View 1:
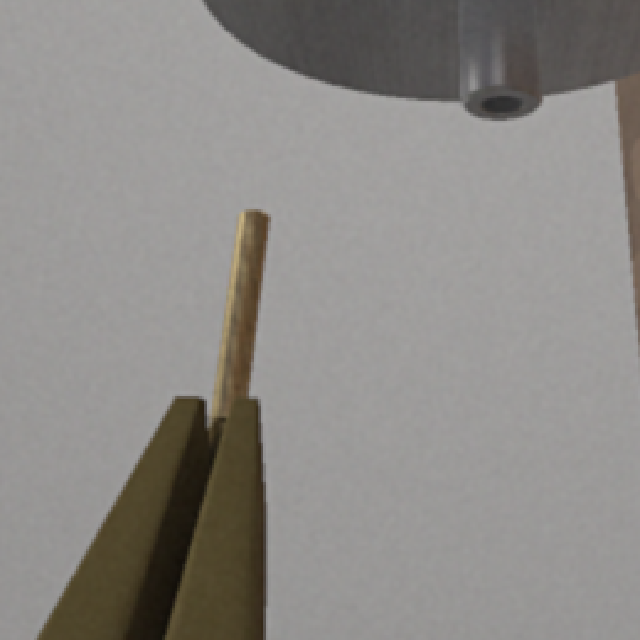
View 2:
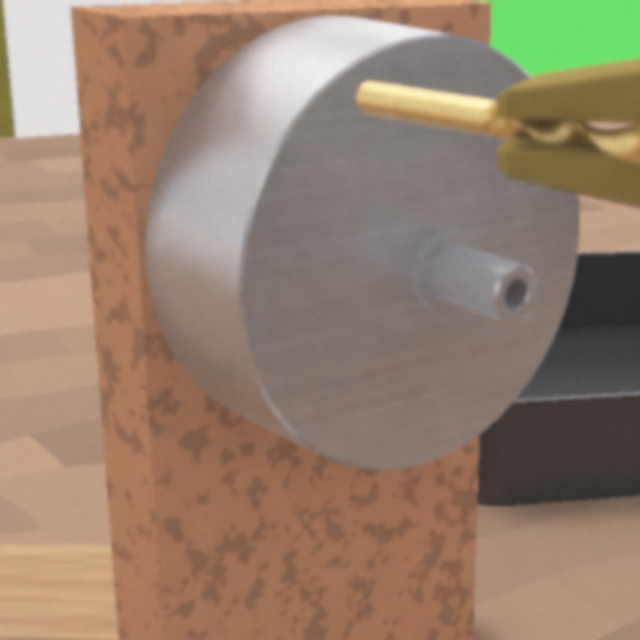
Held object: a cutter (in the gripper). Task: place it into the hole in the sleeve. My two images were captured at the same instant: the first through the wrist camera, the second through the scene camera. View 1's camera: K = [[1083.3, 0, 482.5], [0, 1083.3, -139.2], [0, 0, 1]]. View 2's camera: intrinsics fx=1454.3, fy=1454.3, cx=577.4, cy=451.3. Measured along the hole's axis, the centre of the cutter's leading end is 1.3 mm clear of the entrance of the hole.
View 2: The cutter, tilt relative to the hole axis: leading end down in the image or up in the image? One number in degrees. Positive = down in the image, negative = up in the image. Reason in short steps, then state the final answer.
Leading end at [367, 98]
30 mm back along its center line: [538, 126]
If it were straight, that would be at [536, 137]
The difference has a component of 11.1 px up in the image
At about 9.24 px/mm, that's 11.1 / 9.24 = 1.2 mm
Its back end leans asin(1.2 / 30) = 2° that way, so its leading end points down in the image
=> 2

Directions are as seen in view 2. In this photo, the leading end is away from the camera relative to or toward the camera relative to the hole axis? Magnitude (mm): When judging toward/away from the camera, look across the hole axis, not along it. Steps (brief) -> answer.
View 2: leading end at [367, 98], hole at [516, 294]
View 1: leading end at [254, 213], hole at [502, 105]
Let g be the gap along the axis, d the offset away from view 2's camera, and s the offset downward in view 2
s ≈ -19.3 mm
In view 2 it looks -25.0 mm out along the axis: 0.72 g + 0.69 d + 0.04 s = -25.0
In view 1 it looks 11.8 mm out along the axis: 0.92 g - 0.37 d + 0.15 s = 11.8
Solving: g = 1.3 mm, d = -36.5 mm
=> toward, 36.5 mm

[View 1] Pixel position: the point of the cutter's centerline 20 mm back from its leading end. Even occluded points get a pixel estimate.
[231, 388]

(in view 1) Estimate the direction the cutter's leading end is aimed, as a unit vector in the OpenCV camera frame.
[0.01, -0.80, 0.60]

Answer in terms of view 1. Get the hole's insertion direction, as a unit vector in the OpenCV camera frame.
[-0.03, -0.81, 0.59]

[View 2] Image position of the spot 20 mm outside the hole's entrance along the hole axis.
[618, 328]

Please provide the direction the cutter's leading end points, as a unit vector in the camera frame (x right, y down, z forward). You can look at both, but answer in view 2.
[-0.72, -0.26, 0.64]

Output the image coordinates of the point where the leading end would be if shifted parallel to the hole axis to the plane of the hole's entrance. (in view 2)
[360, 96]

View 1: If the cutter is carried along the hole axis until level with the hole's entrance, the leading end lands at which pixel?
[255, 203]
